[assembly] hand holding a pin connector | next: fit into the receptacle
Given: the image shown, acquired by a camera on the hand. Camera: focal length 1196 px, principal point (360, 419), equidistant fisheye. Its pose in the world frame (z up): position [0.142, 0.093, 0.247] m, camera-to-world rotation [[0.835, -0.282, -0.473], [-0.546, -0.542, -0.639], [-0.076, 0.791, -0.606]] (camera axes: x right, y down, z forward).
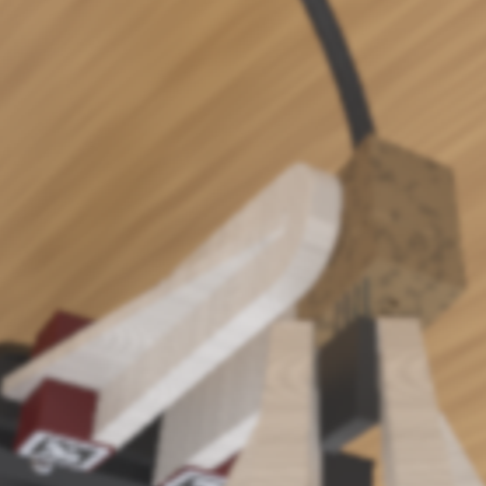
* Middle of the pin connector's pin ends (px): (350, 289)
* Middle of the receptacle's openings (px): (379, 318)
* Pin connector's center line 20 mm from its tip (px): (346, 424)
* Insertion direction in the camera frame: [-0.04, -0.85, 0.52]
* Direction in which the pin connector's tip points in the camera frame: [0.03, -0.91, 0.42]
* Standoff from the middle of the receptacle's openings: 0.9 mm
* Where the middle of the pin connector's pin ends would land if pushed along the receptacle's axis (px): (350, 284)
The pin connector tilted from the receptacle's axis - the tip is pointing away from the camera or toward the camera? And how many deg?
Toward, 6.5°
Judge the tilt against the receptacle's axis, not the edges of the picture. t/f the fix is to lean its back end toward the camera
true
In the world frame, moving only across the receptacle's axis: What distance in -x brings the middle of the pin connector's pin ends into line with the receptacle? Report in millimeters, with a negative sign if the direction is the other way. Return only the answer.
+1.0
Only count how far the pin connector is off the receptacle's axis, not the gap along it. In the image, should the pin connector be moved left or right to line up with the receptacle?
Right
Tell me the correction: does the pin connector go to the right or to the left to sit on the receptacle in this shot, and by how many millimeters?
To the right, 3.7 millimeters
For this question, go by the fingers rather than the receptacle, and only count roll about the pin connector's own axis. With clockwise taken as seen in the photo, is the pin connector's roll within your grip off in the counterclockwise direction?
No
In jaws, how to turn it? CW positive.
-31.5°
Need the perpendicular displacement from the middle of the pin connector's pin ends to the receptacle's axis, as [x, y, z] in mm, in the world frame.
[-1.0, -8.7, -1.3]
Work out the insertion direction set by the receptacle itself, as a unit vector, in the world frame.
[-0.04, 0.15, -0.99]
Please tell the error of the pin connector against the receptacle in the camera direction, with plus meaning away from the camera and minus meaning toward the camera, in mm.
-8.0 mm
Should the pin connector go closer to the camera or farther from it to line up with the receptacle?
Farther
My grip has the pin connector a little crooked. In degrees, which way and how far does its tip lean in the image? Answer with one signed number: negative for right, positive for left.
-3.9°
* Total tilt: 7.6°
